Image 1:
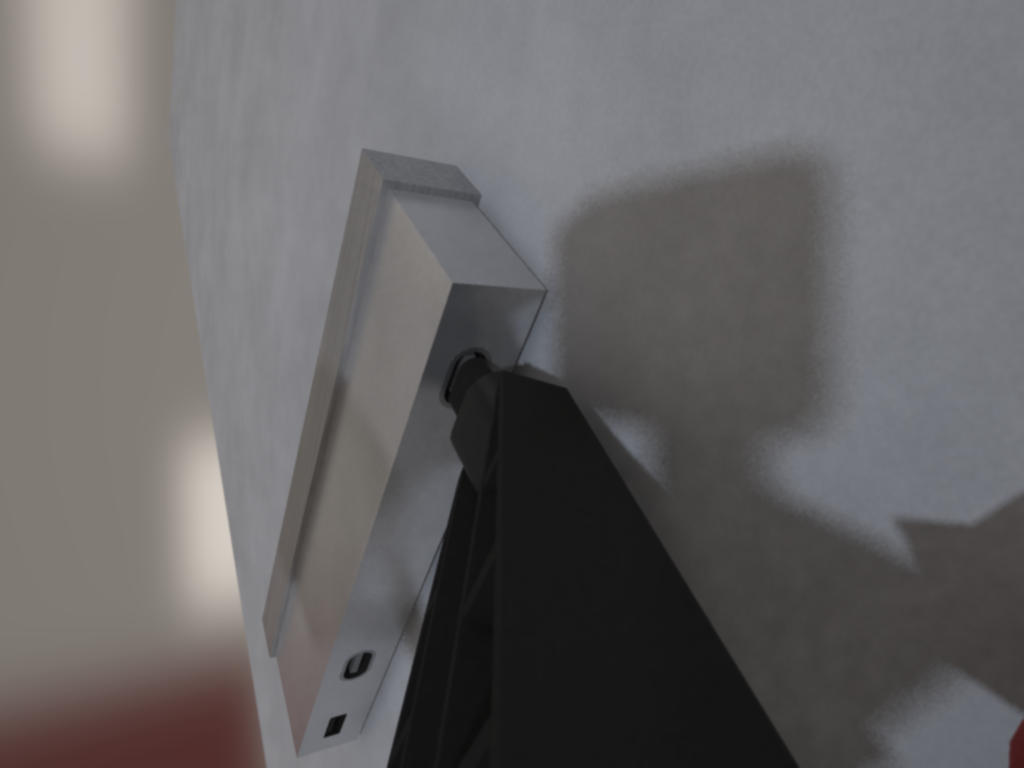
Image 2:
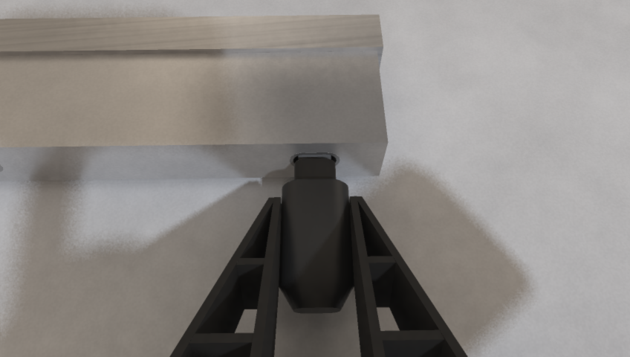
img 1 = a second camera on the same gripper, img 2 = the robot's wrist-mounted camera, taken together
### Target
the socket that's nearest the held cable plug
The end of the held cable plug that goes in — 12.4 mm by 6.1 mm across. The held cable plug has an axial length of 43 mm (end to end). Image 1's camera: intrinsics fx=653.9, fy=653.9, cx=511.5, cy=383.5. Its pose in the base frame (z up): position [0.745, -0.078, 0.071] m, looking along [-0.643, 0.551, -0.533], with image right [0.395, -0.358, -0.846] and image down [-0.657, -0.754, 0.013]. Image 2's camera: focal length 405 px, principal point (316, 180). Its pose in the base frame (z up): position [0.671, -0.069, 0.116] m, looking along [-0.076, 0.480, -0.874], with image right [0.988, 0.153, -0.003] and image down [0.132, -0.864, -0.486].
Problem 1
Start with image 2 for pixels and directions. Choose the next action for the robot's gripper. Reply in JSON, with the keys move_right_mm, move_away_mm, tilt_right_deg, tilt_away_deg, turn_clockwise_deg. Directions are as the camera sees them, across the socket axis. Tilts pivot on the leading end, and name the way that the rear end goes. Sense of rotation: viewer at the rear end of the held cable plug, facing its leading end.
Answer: {"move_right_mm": 0.0, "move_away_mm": 0.0, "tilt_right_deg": 0, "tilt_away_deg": 0, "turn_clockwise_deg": 0}
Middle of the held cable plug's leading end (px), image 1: (467, 382)
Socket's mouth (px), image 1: (465, 378)
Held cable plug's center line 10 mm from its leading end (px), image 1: (488, 416)
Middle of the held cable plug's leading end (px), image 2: (314, 163)
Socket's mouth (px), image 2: (314, 160)
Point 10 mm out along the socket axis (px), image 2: (315, 189)
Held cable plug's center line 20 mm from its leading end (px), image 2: (315, 225)
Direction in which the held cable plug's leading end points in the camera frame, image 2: [-0.01, -0.87, 0.49]
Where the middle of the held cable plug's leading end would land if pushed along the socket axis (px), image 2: (314, 160)
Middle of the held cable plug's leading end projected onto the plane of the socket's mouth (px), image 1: (465, 378)
